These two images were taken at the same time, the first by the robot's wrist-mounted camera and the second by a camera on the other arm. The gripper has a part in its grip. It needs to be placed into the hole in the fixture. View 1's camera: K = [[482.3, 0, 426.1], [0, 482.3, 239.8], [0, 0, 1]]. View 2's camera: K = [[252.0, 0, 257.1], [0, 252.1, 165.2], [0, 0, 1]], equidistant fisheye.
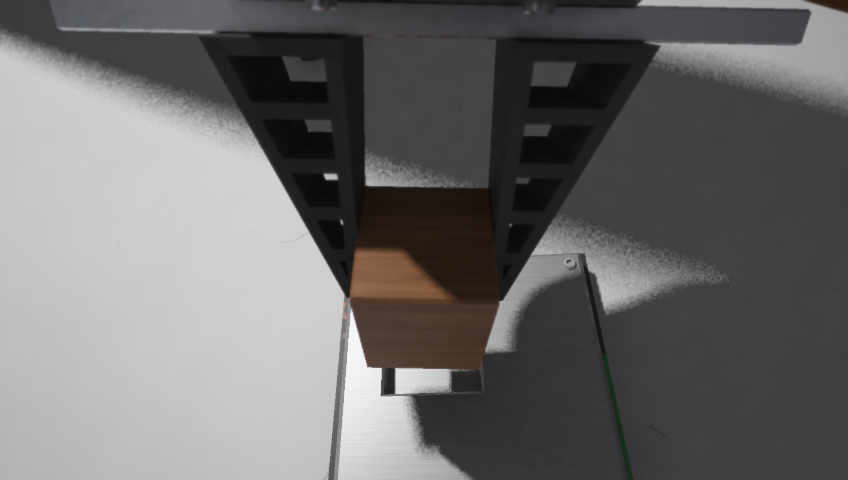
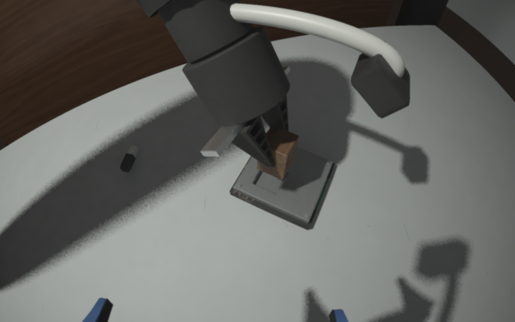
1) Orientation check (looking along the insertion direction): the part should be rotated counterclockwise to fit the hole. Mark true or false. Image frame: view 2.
True
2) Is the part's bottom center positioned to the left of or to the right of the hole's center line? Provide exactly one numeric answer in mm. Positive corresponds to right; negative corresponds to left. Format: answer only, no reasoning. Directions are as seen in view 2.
4
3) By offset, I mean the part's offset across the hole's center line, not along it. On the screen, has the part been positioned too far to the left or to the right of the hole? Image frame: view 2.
It has been positioned too far to the right.
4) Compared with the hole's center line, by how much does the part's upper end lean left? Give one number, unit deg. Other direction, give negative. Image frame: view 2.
-1
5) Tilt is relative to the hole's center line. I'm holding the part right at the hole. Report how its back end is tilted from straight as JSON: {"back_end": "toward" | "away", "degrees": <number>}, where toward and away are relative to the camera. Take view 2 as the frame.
{"back_end": "away", "degrees": 6}
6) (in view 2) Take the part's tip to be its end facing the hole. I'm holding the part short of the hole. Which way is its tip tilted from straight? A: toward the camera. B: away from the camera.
A
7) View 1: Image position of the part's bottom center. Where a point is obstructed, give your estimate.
(424, 318)
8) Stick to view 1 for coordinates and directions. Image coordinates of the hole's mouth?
(431, 344)
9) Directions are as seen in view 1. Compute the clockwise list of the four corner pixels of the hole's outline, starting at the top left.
(386, 303), (475, 299), (481, 390), (383, 393)
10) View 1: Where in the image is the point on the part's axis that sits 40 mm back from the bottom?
(425, 242)
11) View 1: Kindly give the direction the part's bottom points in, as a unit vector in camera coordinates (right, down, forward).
[-0.01, 0.55, 0.84]
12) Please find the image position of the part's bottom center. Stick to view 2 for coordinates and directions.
(275, 164)
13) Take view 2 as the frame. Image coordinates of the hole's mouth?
(270, 177)
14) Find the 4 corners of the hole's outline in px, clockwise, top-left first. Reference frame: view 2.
(264, 161), (288, 172), (277, 194), (252, 182)
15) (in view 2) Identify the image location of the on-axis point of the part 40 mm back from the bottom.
(279, 140)
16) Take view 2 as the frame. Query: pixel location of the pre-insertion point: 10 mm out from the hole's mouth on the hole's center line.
(271, 173)
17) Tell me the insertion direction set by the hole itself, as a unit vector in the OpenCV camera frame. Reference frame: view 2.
[-0.01, 0.51, 0.86]
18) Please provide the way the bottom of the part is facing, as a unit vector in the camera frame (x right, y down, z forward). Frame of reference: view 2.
[-0.03, 0.59, 0.81]
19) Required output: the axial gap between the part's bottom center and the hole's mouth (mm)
33 mm
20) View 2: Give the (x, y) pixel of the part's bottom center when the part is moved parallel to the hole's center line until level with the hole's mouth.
(273, 178)
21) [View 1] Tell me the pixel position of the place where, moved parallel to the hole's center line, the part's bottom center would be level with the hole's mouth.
(432, 355)
